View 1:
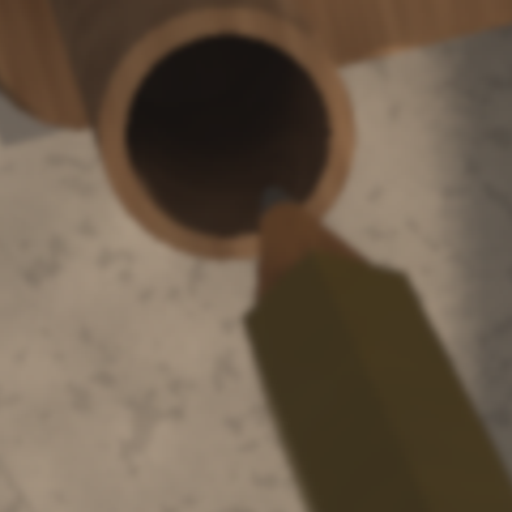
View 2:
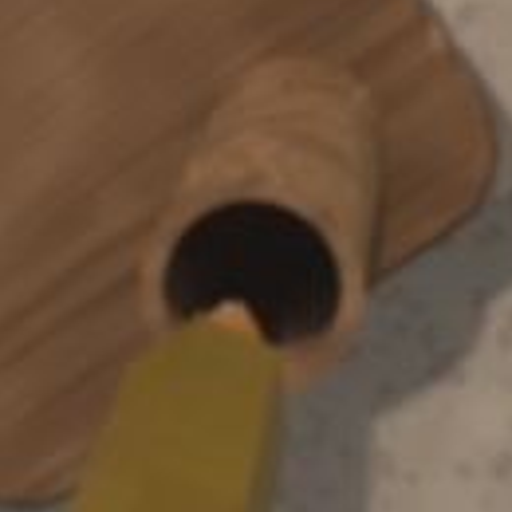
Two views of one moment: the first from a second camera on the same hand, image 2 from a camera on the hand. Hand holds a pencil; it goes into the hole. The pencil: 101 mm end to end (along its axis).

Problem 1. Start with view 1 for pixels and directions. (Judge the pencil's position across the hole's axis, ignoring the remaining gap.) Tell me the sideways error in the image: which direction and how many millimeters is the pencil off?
Right, 1.0 mm
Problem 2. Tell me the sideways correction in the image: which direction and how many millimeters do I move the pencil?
Left, 1.0 mm
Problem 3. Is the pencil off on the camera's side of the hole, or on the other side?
the other side
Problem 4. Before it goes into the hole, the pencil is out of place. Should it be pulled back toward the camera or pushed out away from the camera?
Pulled back
